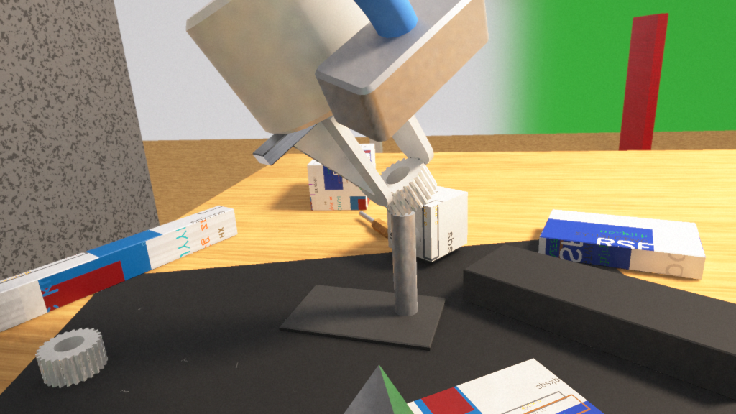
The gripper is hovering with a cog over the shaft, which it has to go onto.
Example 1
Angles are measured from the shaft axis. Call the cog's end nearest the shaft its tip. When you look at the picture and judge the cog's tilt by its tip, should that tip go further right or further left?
The tip should go further left.
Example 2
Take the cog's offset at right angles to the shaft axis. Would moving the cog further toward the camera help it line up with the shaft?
No
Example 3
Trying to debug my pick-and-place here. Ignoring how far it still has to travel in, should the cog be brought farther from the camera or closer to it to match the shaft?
Farther
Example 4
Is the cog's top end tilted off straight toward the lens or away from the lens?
Toward the lens, 17 degrees.
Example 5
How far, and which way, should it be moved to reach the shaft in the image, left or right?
5 mm left
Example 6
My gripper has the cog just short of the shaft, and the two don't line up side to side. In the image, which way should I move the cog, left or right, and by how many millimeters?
Left, 5 mm
